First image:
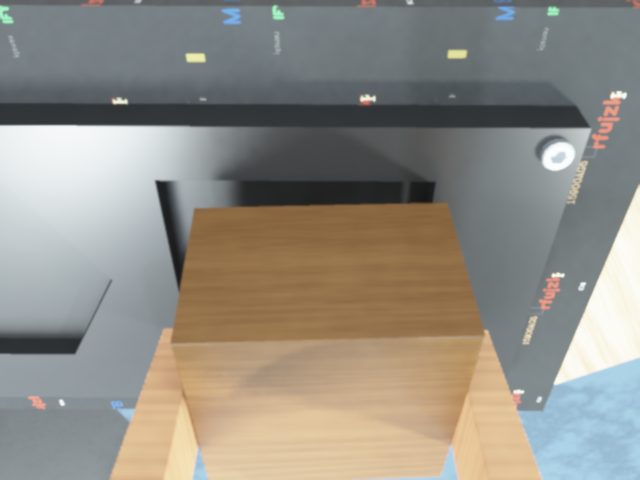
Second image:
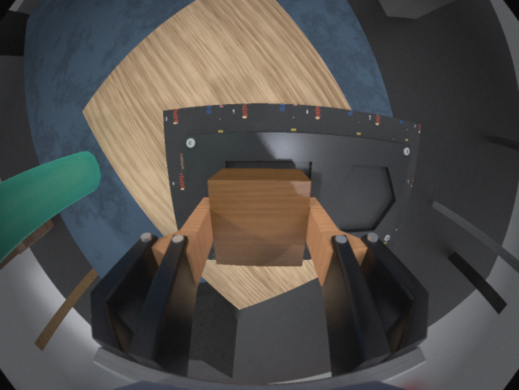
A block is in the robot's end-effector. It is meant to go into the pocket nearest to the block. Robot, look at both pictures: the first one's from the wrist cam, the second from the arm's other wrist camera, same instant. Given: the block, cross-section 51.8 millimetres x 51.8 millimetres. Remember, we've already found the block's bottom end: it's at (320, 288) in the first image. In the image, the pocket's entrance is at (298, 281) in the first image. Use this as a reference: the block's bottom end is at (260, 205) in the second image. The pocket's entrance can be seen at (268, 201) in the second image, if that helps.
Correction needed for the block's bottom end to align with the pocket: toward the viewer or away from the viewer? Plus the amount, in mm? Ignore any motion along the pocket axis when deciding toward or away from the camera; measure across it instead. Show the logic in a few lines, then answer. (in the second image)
The second image: leading end at (260, 205), pocket at (268, 201)
The first image: leading end at (320, 288), pocket at (298, 281)
Let g be the gap along the axis, d the offset away from the second image's camera, and s the offset to the right in the second image
s ≈ -5.6 mm
In the second image it looks 2.1 mm out along the axis: 0.39 g + 0.92 d + 0.05 s = 2.1
In the first image it looks 1.5 mm out along the axis: 0.7 g - 0.7 d + 0.09 s = 1.5
Solving: g = 3.8 mm, d = 1.0 mm
So: toward, 1.0 mm
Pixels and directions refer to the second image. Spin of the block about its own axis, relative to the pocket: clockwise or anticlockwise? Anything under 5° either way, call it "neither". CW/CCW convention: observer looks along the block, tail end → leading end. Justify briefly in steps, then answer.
Across its leading end, its midline runs from (224, 204) to (297, 206)
Matched to the pocket, that would run from (224, 204) to (297, 206)
So it's rolled about 0°
So: neither
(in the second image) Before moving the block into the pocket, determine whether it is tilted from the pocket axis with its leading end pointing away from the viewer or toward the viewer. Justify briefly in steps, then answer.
If it were straight, the block would be seen about 24° from end-on
It's seen about 21° from end-on
Its tail end leans 24 - 21 = 3° toward the viewer, so its leading end points away from the viewer
So: away
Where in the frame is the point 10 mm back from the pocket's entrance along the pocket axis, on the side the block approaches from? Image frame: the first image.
(296, 312)
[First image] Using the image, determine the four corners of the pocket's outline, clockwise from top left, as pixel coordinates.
(154, 180), (436, 181), (408, 358), (192, 357)
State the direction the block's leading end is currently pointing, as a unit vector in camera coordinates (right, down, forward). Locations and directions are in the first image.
[-0.03, -0.69, 0.72]
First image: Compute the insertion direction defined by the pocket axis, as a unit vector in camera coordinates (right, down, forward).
[0.00, -0.65, 0.76]
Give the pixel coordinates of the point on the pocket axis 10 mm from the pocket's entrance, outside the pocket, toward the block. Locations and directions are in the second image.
(269, 207)
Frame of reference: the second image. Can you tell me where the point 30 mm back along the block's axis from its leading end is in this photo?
(259, 224)
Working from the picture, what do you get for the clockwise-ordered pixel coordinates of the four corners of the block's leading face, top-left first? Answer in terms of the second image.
(222, 168), (300, 169), (295, 238), (226, 236)
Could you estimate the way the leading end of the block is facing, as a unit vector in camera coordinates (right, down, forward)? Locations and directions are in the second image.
[0.04, -0.30, 0.95]
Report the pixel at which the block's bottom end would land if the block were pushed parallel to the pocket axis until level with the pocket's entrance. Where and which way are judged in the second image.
(260, 203)
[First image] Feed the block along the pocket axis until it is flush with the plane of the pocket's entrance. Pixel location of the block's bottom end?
(321, 277)
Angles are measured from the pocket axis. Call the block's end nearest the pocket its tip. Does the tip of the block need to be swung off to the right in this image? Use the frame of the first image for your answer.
Yes.
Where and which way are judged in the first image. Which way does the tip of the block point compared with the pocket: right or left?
Left
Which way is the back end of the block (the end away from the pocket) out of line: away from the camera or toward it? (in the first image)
Away from the camera
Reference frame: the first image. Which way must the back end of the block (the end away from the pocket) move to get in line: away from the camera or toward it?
Toward it
